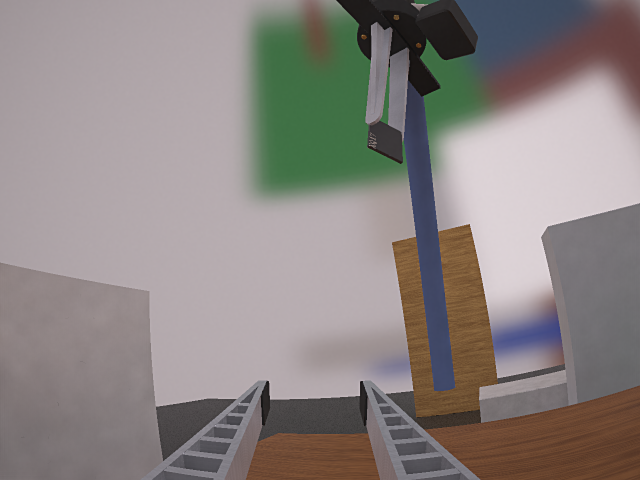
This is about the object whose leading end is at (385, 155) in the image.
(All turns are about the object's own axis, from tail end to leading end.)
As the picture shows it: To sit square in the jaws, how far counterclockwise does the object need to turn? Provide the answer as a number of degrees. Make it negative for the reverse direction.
-23
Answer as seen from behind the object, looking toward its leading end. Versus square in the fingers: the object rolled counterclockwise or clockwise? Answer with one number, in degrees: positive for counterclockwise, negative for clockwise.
-23
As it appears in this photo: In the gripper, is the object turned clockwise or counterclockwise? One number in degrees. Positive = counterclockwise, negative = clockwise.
+23
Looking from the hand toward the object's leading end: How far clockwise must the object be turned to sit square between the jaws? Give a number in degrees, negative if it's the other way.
-23
